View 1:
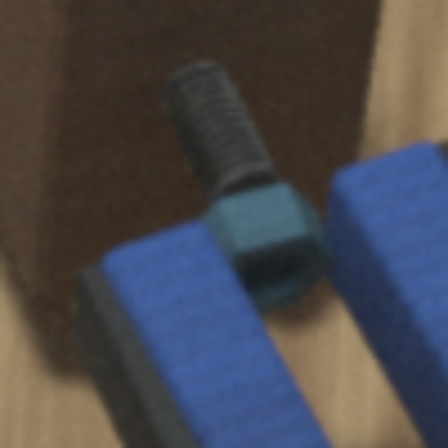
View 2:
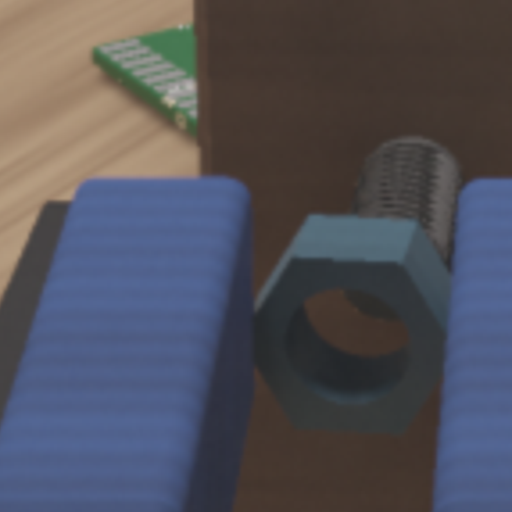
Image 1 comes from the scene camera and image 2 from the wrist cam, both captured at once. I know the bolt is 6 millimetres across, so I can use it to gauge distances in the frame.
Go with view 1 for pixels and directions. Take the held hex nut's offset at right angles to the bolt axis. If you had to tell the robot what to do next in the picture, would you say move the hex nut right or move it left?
I'd say move it right.
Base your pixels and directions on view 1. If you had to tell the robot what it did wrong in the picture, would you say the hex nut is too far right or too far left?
I'd say it's too far left.
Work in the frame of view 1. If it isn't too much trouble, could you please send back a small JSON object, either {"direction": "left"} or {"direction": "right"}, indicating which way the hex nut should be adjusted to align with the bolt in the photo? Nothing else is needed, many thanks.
{"direction": "right"}
